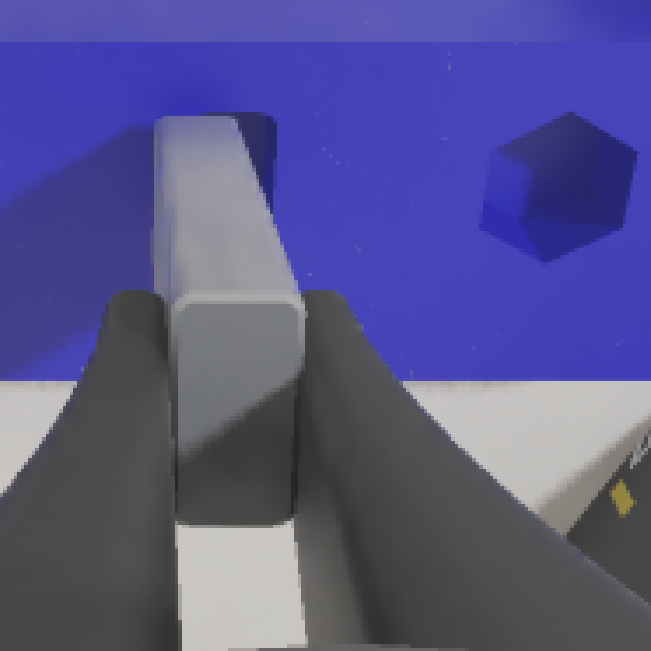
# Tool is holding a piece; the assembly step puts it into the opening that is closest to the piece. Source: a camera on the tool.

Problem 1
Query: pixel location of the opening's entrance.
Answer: (231, 190)
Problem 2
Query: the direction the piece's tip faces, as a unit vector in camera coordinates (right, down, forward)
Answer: [-0.01, -0.34, 0.94]
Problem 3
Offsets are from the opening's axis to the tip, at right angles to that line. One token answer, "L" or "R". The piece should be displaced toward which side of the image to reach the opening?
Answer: R
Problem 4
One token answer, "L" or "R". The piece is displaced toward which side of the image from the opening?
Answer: L
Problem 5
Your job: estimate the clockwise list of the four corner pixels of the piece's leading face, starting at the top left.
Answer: (158, 119), (233, 119), (229, 268), (157, 269)
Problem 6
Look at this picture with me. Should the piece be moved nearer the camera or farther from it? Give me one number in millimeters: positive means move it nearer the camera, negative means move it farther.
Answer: -3.3 mm
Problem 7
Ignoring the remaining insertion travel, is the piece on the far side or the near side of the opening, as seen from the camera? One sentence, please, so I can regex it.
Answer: It is on the near side.
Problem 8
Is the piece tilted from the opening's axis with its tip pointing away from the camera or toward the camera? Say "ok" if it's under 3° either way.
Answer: away
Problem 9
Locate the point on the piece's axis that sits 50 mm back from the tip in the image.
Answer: (218, 322)
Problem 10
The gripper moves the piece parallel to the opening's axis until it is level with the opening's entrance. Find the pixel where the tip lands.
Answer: (192, 174)
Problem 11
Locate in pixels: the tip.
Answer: (194, 195)
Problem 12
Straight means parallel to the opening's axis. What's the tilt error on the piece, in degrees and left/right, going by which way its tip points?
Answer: 2° left
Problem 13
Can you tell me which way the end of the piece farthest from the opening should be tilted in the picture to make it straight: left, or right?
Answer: Left
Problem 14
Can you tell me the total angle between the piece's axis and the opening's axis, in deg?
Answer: 8°
